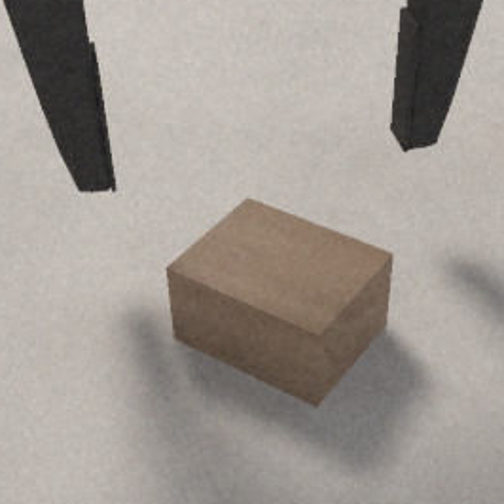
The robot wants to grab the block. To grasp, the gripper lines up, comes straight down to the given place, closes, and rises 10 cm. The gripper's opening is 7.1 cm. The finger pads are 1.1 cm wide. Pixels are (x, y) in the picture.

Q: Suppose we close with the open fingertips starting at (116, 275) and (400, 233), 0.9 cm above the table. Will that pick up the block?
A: No.
